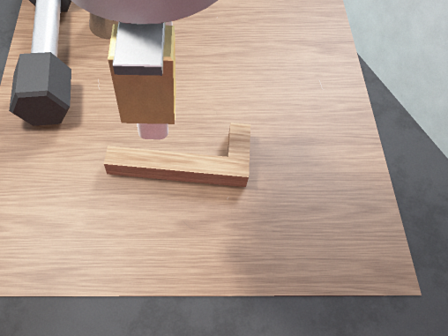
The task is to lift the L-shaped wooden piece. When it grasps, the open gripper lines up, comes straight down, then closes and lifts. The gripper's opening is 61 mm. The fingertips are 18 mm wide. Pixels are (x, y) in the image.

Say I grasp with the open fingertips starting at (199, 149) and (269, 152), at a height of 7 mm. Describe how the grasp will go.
It's held firmly, and lifts cleanly.
